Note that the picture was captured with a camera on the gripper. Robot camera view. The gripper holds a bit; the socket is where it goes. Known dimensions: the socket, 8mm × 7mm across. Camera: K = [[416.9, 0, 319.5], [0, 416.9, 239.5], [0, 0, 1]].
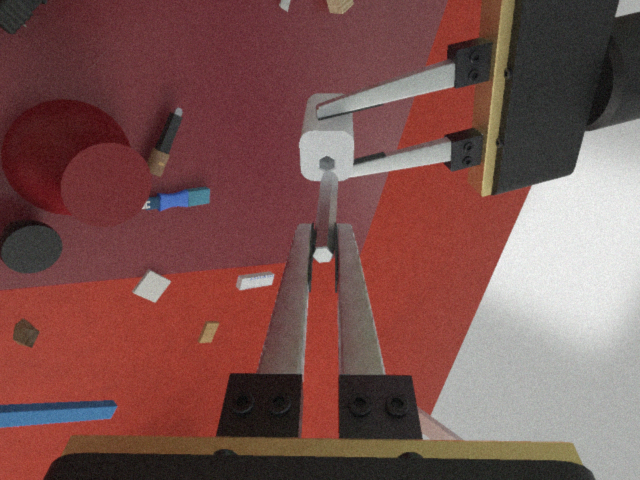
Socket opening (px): [326, 164]
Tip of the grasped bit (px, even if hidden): [329, 178]
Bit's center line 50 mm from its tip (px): [323, 250]
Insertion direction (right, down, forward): [0.04, -0.61, 0.79]
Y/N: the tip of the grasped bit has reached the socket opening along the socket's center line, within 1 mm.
No
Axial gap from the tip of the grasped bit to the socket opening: 11.8 mm
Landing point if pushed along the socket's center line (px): [330, 165]
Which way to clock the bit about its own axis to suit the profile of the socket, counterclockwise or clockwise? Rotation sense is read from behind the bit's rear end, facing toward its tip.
Counterclockwise
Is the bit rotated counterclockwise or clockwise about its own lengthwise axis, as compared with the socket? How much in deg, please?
Clockwise, 21.2°
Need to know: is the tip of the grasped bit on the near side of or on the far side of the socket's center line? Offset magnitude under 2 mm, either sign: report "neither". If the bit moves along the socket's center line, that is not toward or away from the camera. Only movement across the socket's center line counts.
neither
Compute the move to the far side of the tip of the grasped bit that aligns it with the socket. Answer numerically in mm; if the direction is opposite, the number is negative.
-0.5
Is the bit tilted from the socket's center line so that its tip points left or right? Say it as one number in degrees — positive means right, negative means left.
1.3
